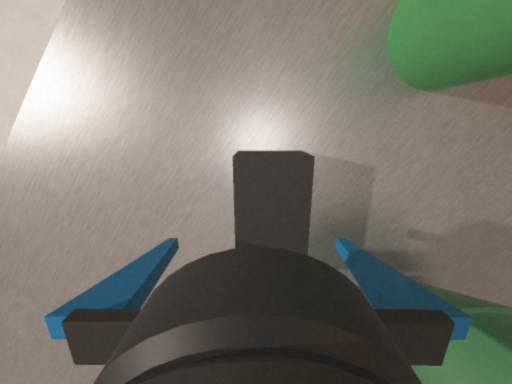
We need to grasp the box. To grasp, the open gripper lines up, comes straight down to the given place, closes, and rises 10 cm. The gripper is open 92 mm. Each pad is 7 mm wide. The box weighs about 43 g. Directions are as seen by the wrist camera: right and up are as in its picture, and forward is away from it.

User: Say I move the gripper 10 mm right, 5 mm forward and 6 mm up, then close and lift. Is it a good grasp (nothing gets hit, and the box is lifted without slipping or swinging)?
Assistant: No.
